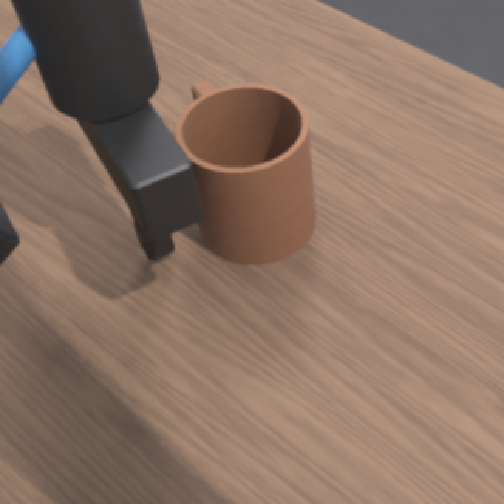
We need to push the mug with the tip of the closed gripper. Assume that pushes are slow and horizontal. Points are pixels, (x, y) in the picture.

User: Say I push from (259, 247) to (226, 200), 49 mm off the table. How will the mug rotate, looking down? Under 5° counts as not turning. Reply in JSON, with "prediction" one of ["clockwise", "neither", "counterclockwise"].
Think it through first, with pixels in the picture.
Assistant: In the picture, it goes mostly up.
The center of mass is at (247, 177). Projected to the push's height, it's at (244, 160).
The push's line passes left of the center of mass.
Pushing up, left of the center of mass, turns it clockwise.
Answer: {"prediction": "clockwise"}
